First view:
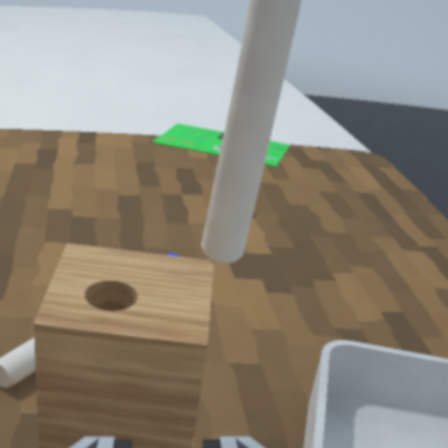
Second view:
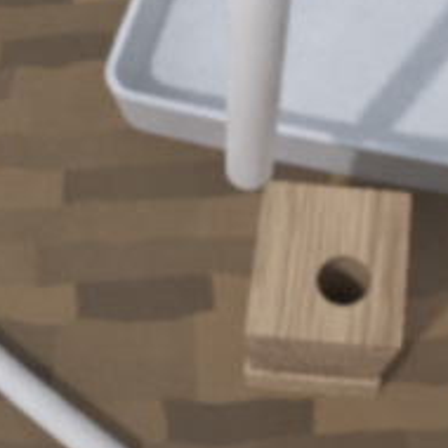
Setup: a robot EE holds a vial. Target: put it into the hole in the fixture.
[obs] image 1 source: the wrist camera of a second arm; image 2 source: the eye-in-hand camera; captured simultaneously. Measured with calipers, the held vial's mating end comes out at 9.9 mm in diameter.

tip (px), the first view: (221,251)
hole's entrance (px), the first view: (111,295)
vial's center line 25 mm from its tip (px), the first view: (243,154)
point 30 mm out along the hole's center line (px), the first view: (117,161)
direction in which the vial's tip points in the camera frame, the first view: [-0.14, 0.81, 0.57]
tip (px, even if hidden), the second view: (249,170)
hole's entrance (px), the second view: (343,280)
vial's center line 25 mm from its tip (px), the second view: (252,116)
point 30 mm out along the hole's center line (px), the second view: (355,239)
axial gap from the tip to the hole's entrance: 0.5 mm
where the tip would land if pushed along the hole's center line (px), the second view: (249,171)
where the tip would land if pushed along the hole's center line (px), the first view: (221,253)
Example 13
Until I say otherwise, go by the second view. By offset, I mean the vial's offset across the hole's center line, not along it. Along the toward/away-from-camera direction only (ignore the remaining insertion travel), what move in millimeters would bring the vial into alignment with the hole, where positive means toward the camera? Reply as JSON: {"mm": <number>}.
{"mm": 22.6}
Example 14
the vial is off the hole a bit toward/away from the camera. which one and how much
away, 22.6 mm
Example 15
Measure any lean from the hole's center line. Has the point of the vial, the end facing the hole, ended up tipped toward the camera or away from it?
Toward the camera
